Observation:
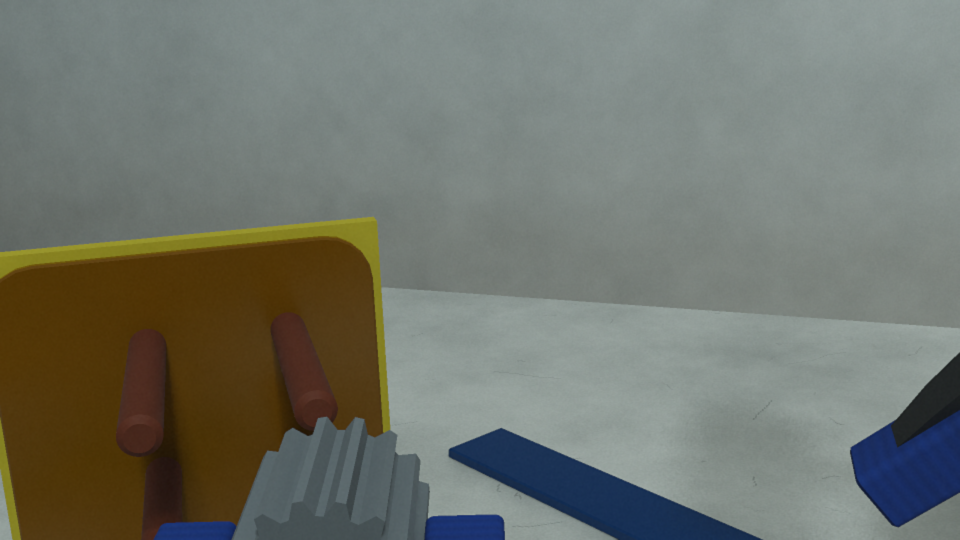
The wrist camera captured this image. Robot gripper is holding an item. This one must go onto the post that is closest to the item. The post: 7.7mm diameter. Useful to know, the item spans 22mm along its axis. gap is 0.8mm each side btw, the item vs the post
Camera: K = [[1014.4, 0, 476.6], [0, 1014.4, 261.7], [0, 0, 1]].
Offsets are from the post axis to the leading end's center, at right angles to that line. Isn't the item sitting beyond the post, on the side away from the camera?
Yes
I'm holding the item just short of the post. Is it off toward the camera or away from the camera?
It's off away from the camera.
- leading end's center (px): [342, 494]
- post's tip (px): [317, 413]
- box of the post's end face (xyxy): [301, 398, 332, 427]
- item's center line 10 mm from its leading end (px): [334, 532]
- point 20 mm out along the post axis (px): [333, 460]
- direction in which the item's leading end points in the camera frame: [0.00, -0.32, 0.95]
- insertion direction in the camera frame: [-0.28, -0.23, 0.93]
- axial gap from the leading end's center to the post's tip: 29.4 mm
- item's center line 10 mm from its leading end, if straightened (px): [353, 526]
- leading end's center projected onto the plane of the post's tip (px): [317, 419]
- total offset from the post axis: 1.2 mm
